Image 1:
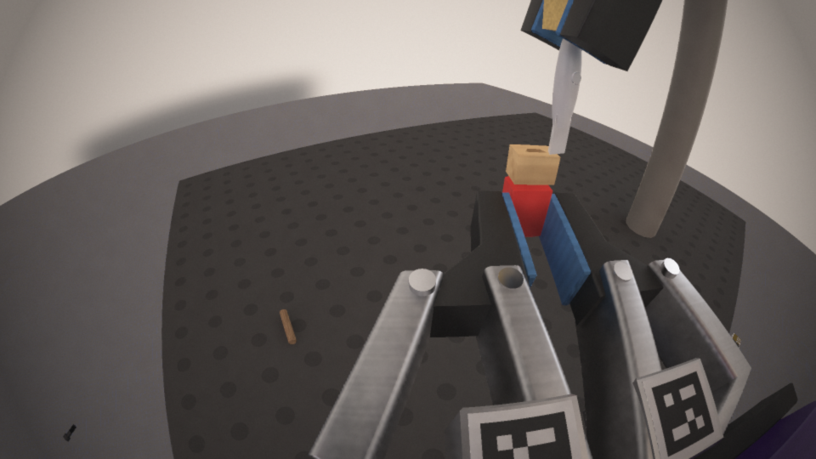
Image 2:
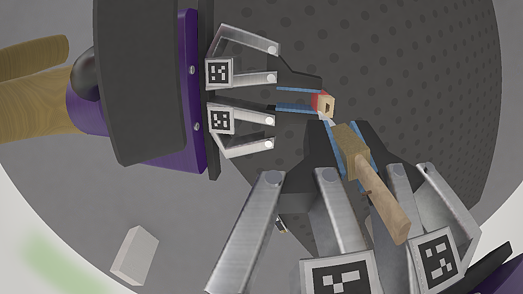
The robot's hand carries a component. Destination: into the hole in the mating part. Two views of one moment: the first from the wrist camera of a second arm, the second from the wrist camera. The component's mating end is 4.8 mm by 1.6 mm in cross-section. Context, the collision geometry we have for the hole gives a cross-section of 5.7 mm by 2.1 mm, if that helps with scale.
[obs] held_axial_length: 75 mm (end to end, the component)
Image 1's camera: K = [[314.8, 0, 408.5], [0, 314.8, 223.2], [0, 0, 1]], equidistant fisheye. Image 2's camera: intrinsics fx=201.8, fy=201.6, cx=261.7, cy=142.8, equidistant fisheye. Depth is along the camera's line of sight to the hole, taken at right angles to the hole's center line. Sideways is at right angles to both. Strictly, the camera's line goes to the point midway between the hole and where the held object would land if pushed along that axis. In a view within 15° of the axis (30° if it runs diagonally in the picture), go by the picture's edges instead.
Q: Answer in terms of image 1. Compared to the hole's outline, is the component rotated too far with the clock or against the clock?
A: against

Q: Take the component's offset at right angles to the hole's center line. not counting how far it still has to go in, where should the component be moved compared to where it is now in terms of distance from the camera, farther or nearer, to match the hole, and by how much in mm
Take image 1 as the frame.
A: farther, 2.4 mm

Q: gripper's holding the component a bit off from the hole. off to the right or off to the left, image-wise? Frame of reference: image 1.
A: to the right

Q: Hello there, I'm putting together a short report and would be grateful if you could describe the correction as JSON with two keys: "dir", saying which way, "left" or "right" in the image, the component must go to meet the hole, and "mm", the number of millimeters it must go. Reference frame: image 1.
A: {"dir": "left", "mm": 4.6}

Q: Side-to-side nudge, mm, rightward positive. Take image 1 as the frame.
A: -4.6 mm
